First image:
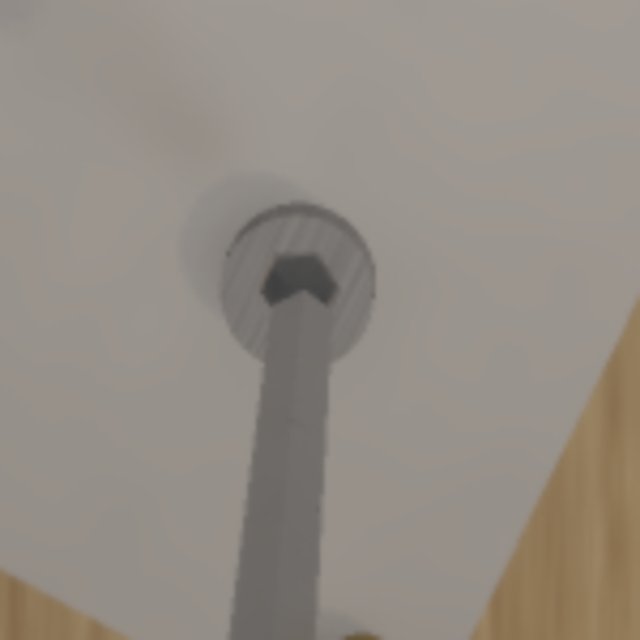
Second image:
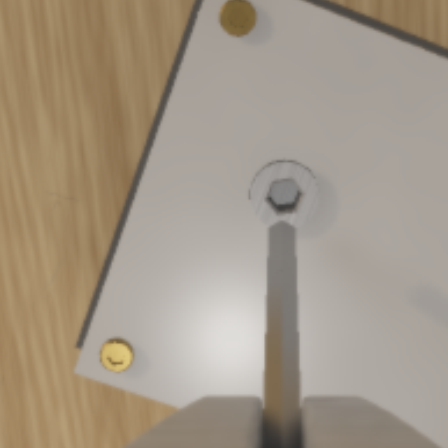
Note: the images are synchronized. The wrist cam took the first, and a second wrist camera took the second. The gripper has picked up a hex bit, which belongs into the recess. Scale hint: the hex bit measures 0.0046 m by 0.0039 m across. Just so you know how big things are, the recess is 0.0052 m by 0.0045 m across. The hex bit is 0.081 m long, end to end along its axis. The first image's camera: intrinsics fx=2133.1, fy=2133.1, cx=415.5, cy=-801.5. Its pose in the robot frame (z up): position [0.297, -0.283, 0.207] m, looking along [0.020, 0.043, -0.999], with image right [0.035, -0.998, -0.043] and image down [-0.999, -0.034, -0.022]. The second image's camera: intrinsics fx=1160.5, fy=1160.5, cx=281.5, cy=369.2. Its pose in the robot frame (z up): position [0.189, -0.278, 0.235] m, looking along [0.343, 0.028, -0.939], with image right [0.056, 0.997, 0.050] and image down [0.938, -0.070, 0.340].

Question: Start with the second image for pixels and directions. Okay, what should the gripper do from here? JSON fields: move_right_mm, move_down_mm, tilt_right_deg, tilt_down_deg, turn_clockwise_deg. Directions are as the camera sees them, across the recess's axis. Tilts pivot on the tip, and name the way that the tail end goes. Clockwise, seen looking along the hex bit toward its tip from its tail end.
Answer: {"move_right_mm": 1.0, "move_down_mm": -3.3, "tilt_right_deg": 3, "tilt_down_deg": -7, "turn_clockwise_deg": 21}
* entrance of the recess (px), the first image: (296, 293)
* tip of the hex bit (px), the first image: (300, 325)
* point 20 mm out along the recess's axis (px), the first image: (263, 458)
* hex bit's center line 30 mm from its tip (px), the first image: (279, 558)
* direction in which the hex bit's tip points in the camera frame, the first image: [-0.02, 0.14, 0.99]
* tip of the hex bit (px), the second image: (282, 234)
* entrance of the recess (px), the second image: (284, 196)
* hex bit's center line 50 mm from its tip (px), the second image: (282, 396)
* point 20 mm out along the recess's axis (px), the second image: (292, 225)
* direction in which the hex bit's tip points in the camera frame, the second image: [0.00, -0.45, 0.89]
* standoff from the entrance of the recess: 10.8 mm
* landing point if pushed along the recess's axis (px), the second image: (278, 218)
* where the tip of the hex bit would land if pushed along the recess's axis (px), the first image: (315, 246)

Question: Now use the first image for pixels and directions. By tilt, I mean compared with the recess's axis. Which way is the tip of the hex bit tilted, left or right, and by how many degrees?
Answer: Left, 2 degrees

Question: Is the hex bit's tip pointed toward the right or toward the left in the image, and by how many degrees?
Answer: Toward the left, 2°
